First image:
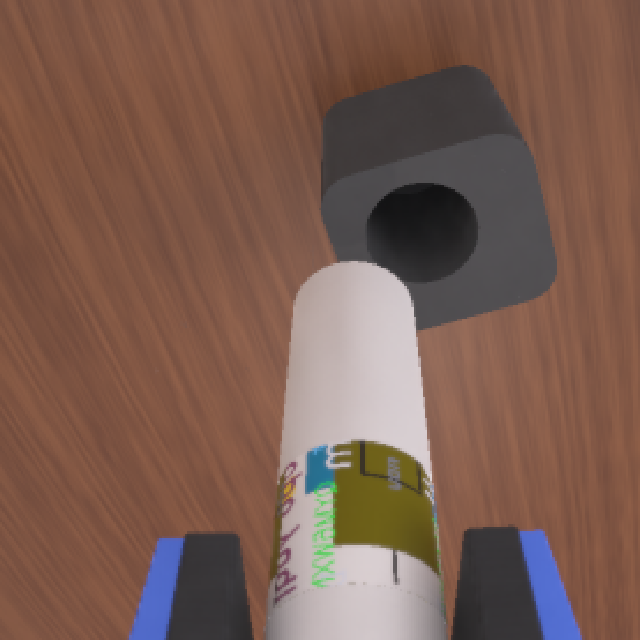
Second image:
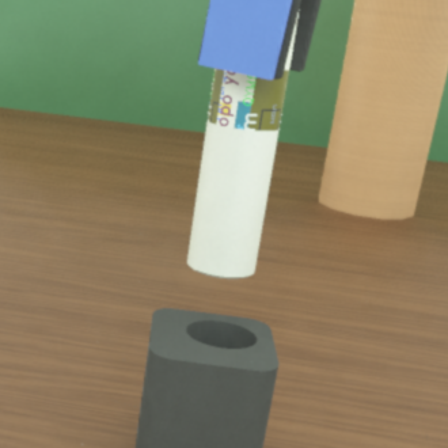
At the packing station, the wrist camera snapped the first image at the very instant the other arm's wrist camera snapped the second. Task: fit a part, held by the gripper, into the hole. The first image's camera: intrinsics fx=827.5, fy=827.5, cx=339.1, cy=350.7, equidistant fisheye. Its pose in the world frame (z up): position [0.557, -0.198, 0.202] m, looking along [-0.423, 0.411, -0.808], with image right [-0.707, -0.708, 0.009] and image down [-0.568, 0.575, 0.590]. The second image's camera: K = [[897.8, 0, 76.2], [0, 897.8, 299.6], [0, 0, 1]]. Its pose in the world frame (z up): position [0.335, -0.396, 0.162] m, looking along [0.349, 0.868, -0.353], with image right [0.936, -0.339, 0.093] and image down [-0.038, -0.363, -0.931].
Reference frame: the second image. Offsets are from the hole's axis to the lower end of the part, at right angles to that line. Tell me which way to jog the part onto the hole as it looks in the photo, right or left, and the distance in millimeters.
Right, 4 millimeters
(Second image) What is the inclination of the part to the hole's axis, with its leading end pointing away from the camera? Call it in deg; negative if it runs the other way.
-1
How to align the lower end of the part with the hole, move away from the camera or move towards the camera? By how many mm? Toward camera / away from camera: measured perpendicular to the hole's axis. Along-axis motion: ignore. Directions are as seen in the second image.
towards, 16 mm
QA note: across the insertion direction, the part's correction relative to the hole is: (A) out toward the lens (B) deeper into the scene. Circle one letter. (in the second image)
A
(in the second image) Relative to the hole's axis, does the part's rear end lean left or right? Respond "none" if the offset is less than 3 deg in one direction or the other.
none
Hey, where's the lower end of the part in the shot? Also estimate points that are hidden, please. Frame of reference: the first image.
[353, 310]
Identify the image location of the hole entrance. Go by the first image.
[422, 234]
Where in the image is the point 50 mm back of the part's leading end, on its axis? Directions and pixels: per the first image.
[355, 497]
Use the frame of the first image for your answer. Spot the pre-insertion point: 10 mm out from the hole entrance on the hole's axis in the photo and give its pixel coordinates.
[427, 257]
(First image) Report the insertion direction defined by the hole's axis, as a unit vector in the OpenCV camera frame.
[-0.01, -0.59, 0.81]
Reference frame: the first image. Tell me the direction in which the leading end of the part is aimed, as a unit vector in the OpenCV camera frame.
[0.01, -0.59, 0.80]
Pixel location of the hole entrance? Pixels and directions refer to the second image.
[221, 334]
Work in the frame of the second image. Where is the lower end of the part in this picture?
[220, 269]
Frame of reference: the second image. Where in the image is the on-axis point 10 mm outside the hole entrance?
[225, 306]
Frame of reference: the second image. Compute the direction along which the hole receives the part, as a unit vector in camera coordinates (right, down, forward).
[-0.09, 0.93, 0.35]
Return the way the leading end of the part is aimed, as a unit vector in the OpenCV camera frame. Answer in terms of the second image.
[-0.10, 0.94, 0.34]
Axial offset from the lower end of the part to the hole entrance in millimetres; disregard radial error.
18 mm
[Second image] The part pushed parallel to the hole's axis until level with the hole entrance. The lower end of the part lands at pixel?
[212, 315]
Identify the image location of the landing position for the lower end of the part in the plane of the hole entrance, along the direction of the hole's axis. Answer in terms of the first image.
[351, 265]
